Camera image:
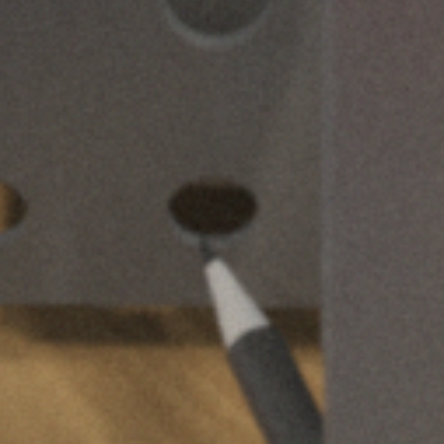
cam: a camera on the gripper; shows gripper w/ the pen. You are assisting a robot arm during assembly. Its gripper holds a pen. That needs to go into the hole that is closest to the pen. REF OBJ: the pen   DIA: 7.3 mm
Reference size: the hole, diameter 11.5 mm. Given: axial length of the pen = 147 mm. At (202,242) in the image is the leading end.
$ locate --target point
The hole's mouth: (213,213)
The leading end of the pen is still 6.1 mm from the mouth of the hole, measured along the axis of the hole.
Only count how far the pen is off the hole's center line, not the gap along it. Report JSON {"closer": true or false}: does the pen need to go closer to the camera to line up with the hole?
{"closer": false}
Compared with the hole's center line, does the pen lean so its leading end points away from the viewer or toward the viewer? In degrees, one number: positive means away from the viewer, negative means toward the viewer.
-0.2
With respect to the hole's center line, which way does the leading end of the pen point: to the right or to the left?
left
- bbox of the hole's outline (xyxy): [167, 176, 258, 248]
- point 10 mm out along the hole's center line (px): (212,275)
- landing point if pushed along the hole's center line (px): (202,204)
